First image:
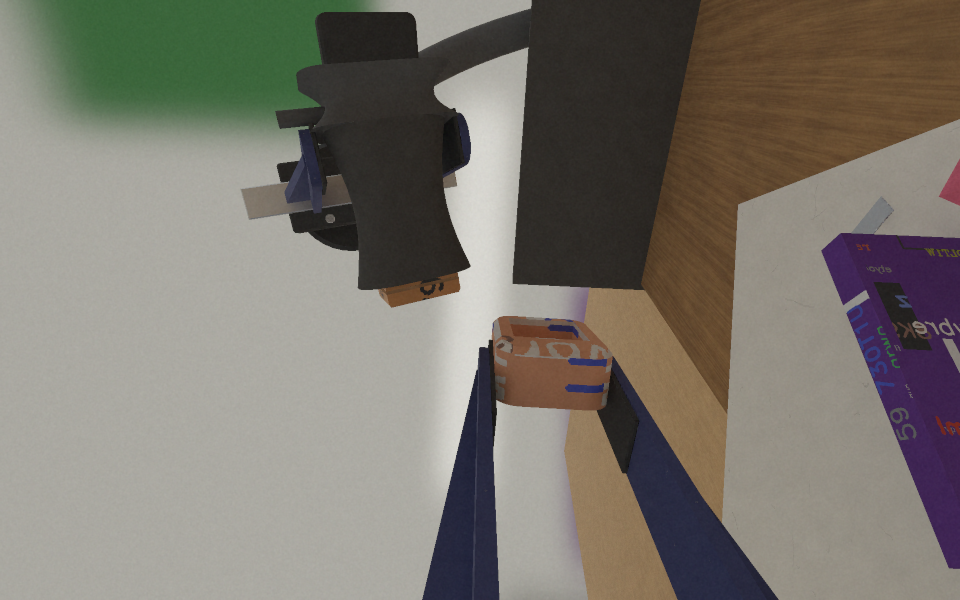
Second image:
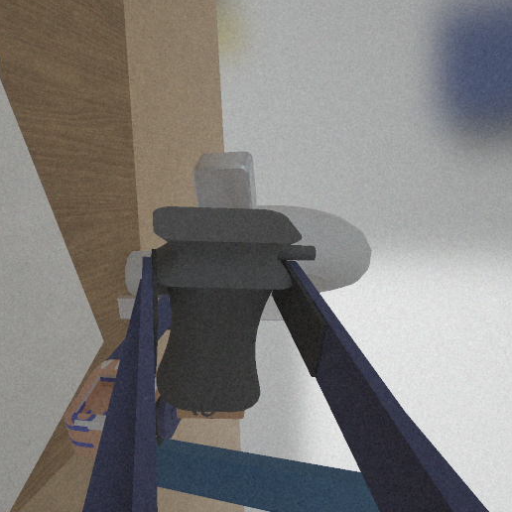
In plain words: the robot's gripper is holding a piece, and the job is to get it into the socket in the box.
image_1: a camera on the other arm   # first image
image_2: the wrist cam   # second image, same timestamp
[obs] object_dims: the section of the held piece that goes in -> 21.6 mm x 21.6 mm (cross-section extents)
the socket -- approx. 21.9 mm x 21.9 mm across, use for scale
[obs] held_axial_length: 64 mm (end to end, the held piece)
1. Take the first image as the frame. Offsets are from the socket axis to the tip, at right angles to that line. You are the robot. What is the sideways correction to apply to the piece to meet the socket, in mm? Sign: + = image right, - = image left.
+40.3 mm
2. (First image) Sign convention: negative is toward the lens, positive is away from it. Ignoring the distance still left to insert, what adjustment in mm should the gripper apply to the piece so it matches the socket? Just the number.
-3.4
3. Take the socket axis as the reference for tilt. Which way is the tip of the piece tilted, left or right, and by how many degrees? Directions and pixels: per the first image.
Right, 14 degrees
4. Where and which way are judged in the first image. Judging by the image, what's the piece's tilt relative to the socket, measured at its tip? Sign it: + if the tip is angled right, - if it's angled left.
14°
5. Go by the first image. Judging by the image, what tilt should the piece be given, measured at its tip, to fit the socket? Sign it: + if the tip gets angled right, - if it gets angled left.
-14°
